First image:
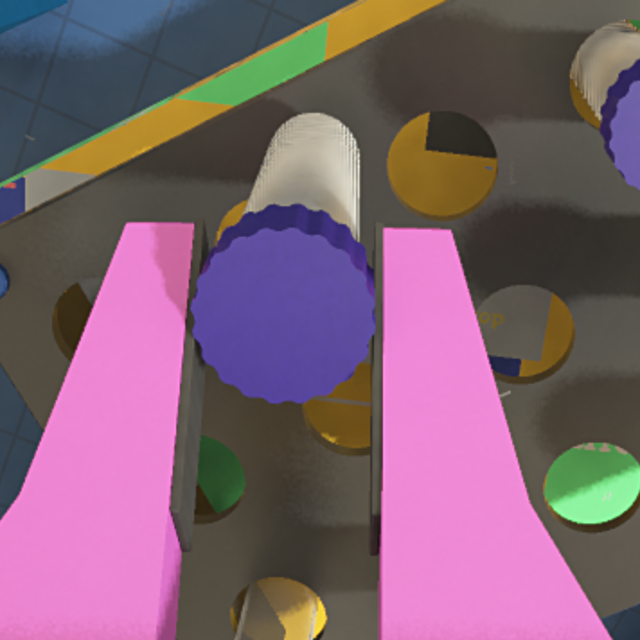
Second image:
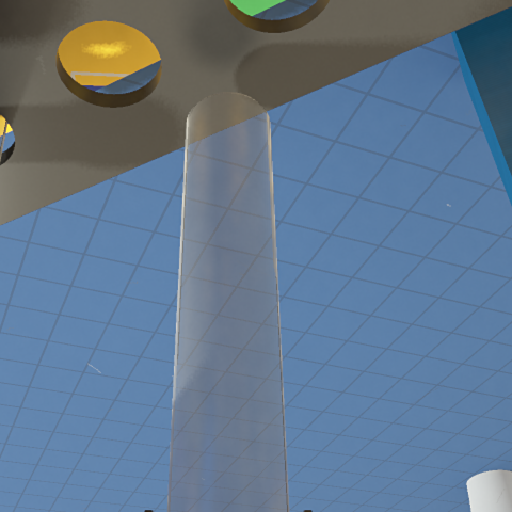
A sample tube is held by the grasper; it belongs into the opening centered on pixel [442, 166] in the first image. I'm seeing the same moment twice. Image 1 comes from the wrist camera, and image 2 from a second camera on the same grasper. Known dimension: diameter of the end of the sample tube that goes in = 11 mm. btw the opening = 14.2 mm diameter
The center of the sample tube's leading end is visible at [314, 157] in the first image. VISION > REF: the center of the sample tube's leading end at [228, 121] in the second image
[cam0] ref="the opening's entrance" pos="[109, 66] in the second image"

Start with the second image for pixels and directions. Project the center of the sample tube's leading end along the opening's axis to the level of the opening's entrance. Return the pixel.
[225, 78]

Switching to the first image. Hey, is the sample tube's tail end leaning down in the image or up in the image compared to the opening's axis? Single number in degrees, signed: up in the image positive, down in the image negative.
1

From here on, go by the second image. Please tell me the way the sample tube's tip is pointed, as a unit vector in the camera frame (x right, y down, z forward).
[0.00, -0.79, 0.62]

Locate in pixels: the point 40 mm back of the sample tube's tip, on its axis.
[228, 395]

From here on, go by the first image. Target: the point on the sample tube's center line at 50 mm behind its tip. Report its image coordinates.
[293, 264]

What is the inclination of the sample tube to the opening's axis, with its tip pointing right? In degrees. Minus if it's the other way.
-3

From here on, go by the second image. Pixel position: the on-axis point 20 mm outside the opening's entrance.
[100, 170]

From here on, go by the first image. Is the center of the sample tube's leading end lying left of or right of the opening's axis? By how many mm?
left, 16 mm

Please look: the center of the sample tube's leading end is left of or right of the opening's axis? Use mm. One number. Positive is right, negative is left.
-16

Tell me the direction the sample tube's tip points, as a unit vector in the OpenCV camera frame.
[-0.02, -0.38, 0.93]

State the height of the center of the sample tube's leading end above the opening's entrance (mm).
9 mm

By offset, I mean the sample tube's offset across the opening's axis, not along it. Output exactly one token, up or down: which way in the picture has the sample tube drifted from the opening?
up

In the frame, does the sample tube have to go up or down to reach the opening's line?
It has to go down in the frame.

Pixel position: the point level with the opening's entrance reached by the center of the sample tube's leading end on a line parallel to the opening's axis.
[319, 143]
